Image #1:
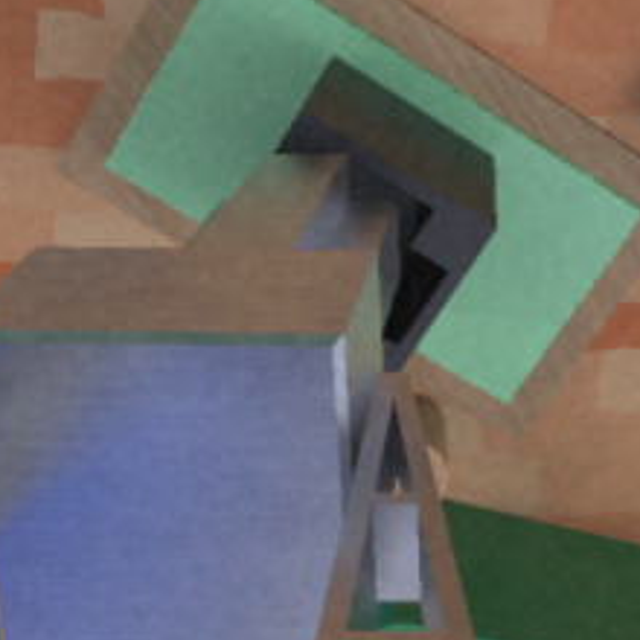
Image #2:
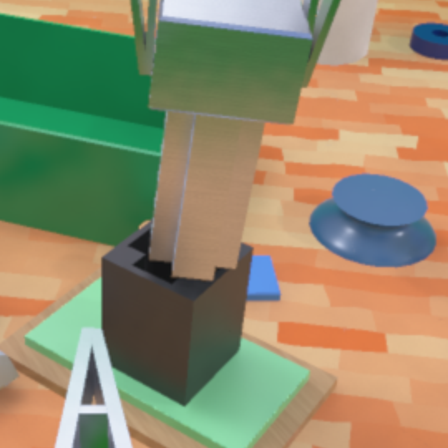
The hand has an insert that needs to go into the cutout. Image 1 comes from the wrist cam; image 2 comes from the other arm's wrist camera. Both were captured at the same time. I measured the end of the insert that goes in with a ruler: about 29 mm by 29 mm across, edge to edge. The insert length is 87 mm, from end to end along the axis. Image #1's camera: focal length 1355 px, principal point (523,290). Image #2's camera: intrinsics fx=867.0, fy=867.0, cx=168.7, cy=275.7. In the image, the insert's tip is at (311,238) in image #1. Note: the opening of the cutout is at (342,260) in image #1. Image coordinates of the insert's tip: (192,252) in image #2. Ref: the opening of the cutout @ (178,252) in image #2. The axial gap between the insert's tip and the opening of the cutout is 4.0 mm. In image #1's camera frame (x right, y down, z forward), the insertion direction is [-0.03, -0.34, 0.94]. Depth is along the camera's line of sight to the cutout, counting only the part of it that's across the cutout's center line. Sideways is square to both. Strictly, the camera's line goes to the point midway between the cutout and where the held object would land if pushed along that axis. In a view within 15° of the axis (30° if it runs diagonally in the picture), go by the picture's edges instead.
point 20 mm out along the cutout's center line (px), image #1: (329,302)
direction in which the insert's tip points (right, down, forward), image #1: [0.04, -0.37, 0.93]
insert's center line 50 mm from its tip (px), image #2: (214,118)
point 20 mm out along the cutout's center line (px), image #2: (182,203)
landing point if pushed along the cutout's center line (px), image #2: (191,262)
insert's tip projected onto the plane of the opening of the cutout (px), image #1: (314,231)
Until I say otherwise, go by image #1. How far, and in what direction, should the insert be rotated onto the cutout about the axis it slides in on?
34 degrees clockwise
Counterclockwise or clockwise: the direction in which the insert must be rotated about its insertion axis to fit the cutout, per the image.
clockwise
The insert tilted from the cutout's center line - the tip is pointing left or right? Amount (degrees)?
right, 3°
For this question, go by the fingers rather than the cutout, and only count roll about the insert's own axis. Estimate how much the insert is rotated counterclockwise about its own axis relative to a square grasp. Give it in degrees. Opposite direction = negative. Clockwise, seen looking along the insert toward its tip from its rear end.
0
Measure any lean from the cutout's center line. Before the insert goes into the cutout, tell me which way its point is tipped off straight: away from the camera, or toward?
Toward
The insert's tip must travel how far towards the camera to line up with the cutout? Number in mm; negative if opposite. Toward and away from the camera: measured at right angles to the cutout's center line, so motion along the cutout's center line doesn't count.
-3
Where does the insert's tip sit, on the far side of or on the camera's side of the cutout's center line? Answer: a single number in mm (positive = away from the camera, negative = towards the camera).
-3
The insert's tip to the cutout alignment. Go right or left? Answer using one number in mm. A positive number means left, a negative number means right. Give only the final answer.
-6
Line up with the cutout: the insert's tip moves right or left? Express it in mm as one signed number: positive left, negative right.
-6
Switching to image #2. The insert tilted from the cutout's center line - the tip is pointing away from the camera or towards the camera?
towards
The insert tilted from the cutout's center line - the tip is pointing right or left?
left
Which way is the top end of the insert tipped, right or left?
It's tipped right.
